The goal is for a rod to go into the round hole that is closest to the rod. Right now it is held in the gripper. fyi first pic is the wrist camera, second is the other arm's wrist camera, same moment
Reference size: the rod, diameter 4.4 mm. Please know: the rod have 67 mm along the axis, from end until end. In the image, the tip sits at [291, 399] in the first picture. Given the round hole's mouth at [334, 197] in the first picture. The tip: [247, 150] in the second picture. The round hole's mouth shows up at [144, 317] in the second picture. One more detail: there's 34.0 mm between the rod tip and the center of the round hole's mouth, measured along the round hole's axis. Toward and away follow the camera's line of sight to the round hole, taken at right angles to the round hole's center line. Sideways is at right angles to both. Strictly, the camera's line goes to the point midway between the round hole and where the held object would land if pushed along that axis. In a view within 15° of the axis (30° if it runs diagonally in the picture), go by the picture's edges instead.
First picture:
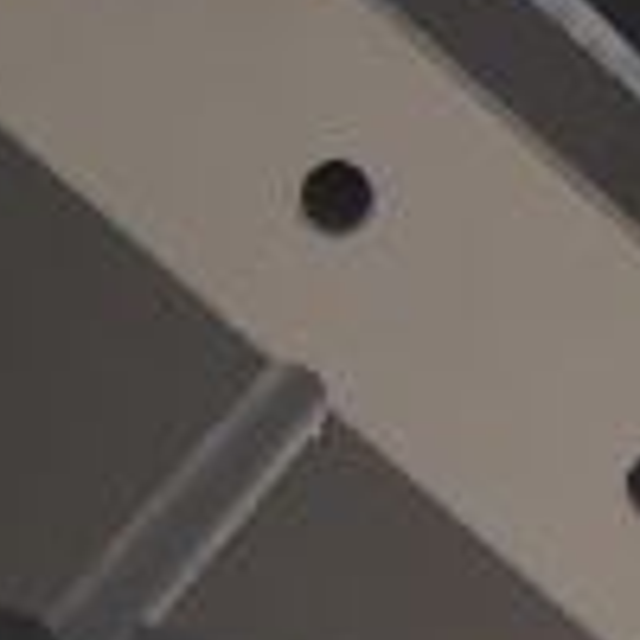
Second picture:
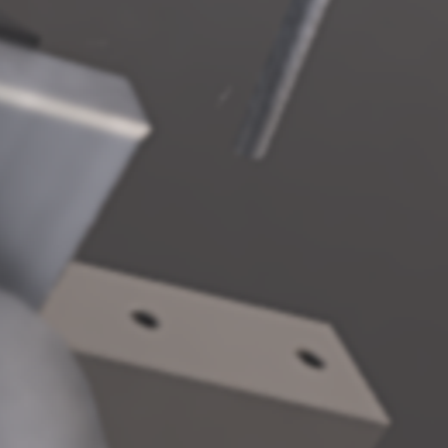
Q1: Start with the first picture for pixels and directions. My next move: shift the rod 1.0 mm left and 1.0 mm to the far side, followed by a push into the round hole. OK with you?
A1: Not yet. That move goes the wrong way. Tilt the rod's back end 10 degrees right, pivoting on its tip. Move the rod 1.0 mm left and 1.0 mm to the near side. Then guide it straight in.
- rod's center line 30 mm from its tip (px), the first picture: [134, 580]
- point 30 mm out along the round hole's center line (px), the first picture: [287, 354]
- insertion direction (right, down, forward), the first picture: [0.18, -0.47, 0.86]
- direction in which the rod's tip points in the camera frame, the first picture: [0.34, -0.41, 0.85]
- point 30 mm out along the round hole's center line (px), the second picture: [226, 167]
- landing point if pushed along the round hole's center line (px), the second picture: [152, 321]
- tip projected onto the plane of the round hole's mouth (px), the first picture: [344, 216]
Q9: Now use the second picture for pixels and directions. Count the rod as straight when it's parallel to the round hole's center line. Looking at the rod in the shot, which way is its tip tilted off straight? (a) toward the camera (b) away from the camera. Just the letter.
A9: b
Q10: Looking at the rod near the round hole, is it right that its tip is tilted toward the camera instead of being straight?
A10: No
